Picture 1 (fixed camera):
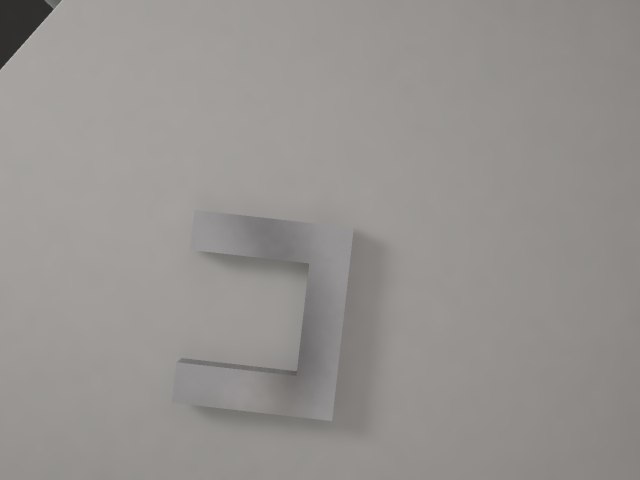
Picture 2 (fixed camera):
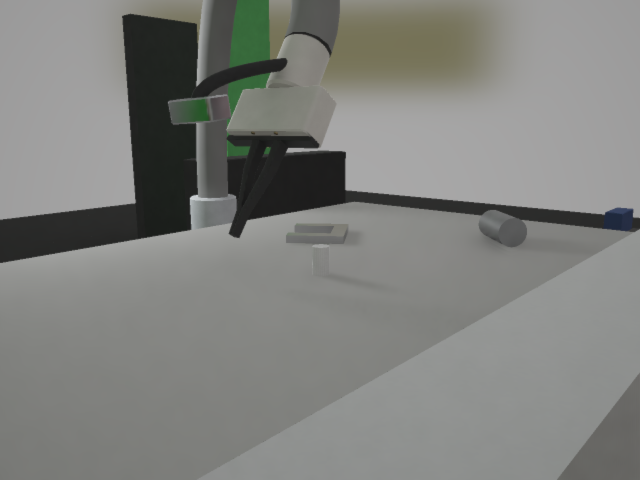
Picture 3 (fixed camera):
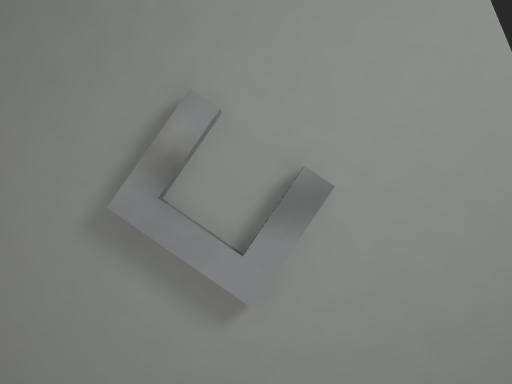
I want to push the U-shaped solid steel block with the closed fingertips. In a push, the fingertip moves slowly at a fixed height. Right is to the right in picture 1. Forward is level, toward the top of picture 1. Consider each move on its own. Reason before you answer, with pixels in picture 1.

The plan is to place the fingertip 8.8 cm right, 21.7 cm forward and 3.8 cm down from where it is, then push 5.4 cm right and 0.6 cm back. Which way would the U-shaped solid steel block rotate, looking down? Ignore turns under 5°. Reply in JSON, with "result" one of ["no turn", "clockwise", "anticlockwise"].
Center of mass: (279, 315)
Path: (259, 299) to (366, 311)
Looking along the push, its line passes 0.7 cm left of the center of mass.
Pushing on the left turns it clockwise.
Answer: {"result": "clockwise"}

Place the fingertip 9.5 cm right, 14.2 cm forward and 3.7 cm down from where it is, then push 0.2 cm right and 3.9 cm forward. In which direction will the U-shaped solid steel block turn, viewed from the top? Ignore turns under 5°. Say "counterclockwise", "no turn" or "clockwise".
Center of mass: (279, 315)
Path: (273, 451) to (277, 373)
Looking along the push, its line passes 0.1 cm right of the center of mass.
That leaves almost no lever to turn it.
Answer: no turn

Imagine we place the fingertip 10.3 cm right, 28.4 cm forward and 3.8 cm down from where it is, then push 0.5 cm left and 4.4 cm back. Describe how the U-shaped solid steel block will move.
Center of mass: (279, 315)
Path: (290, 167) to (280, 254)
Looking along the push, its line passes 0.3 cm right of the center of mass.
That leaves almost no lever to turn it.
Answer: It slides along with almost no turn.

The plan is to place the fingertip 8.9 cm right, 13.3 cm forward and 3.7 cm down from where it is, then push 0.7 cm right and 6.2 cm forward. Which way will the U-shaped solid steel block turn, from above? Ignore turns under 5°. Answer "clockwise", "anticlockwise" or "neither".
Center of mass: (279, 315)
Path: (261, 468) to (275, 344)
The line of the push goes through the center of mass.
That leaves almost no lever to turn it.
Answer: neither
